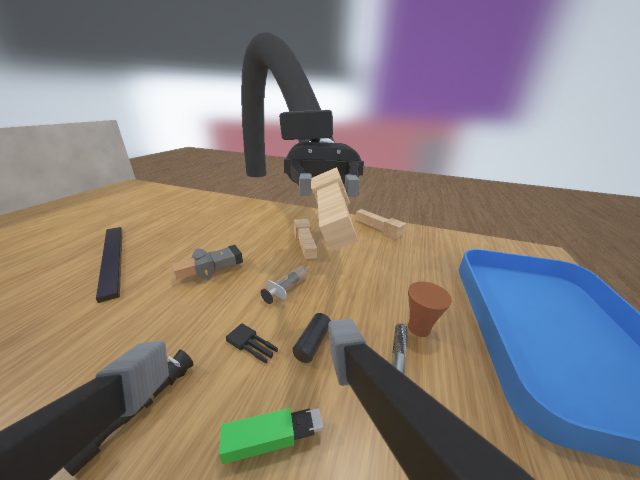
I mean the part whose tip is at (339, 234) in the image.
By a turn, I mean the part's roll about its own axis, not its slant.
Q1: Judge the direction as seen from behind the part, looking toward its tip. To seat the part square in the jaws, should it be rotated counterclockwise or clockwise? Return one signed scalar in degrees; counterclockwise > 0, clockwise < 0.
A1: 24

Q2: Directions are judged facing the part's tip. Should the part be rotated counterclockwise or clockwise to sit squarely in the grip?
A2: Clockwise
